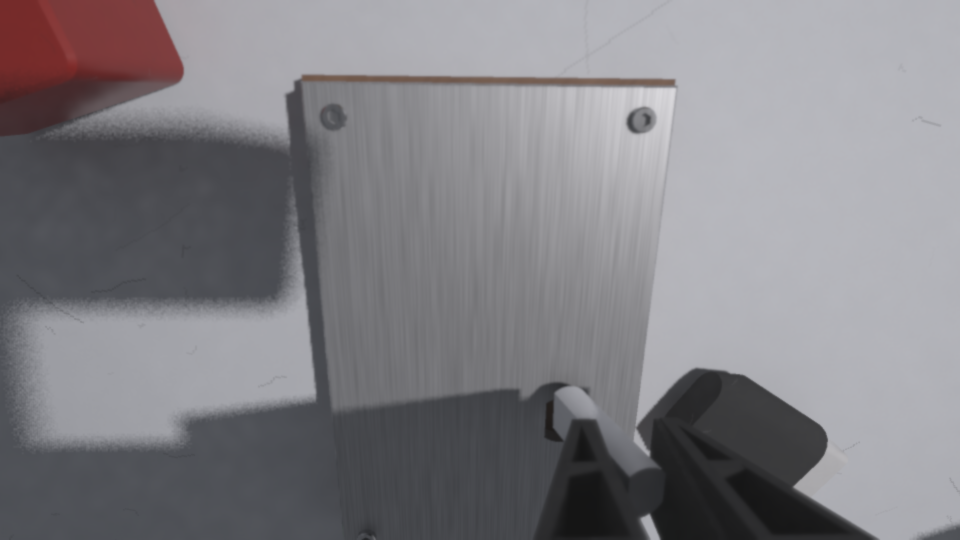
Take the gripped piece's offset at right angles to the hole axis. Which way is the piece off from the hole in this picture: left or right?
right
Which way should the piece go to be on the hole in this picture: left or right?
left
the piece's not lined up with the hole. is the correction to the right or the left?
to the left
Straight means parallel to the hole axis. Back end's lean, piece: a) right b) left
a
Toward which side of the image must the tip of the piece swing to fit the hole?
Right
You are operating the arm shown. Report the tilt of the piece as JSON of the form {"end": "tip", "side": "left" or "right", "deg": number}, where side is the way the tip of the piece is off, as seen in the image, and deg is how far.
{"end": "tip", "side": "left", "deg": 17.7}
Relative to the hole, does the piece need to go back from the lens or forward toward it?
Back from the lens, 5.1 mm.
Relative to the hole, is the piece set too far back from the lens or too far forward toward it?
Too far forward toward the lens, 5.1 mm.
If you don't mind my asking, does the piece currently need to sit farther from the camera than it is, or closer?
farther
